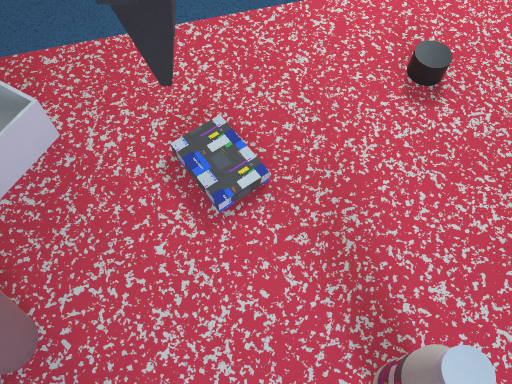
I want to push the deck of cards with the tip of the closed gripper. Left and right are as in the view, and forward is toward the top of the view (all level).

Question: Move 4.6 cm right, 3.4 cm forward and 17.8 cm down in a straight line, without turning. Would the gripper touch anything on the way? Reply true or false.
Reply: true
